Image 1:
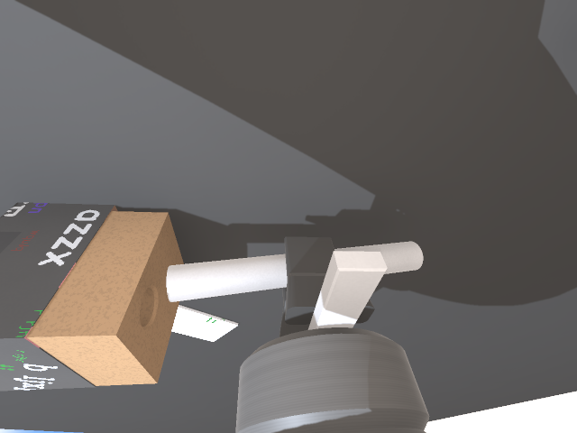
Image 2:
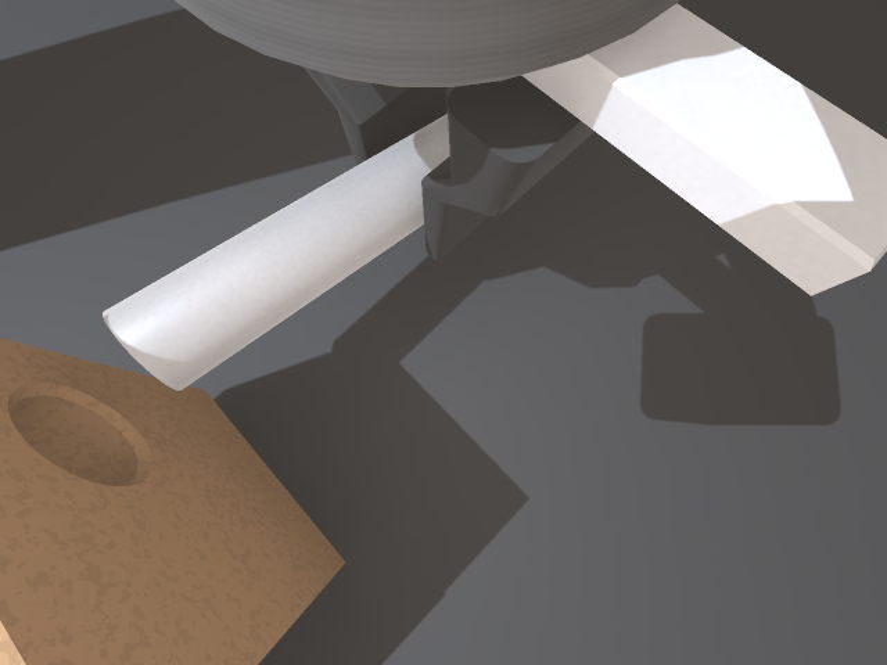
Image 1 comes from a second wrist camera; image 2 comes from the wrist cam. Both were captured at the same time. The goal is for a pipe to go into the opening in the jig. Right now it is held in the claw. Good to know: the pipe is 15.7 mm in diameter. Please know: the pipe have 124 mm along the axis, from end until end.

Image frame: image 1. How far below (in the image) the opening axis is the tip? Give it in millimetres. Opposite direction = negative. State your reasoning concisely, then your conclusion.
Tip at (170, 283), opening at (149, 306)
Gap along the axis ≈ 9.2 mm
Pushed straight in, it lands at (148, 283)
Its miss has a component of 23.2 px up in the image
Scale that way ≈ 2.41 px/mm
Offset = 23.2 / 2.41 = 9.6 mm
Answer: -9.6

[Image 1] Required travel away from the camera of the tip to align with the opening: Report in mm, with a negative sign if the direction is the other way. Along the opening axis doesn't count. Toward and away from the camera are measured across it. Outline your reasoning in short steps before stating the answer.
Image 1: tip at (170, 283), opening at (149, 306)
Image 2: tip at (145, 352), opening at (89, 433)
Let g be the gap along the axis, d the offset away from image 1's camera, and s the offset downward in image 1
s ≈ -9.7 mm
In image 1 it looks 6.8 mm out along the axis: 0.93 g + 0.36 d + 0.01 s = 6.8
In image 2 it looks -4.1 mm across the axis (down is positive): 1.0 d - 0.03 s = -4.1
Solving: g = 9.1 mm, d = -4.4 mm
Answer: 4.4

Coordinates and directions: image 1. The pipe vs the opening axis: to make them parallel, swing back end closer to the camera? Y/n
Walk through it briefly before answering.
If it were straight, the pipe would be seen about 72° from end-on
It's seen about 78° from end-on
Its back end leans 78 - 72 = 6° farther from the camera, so its tip points closer to the camera
Answer: yes

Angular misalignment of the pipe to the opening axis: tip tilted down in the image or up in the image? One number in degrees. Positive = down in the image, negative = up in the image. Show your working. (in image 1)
Tip at (170, 283)
50 mm back along its center line: (282, 270)
If it were straight, that would be at (284, 283)
The difference has a component of 13.5 px up in the image
At about 2.18 px/mm, that's 13.5 / 2.18 = 6.2 mm
Its back end leans asin(6.2 / 50) = 7° that way, so its tip points down in the image
Answer: 7
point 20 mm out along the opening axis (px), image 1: (196, 306)
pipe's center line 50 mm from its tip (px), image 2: (390, 197)
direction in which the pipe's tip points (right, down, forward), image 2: [-0.72, 0.61, -0.33]
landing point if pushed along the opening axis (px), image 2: (93, 392)
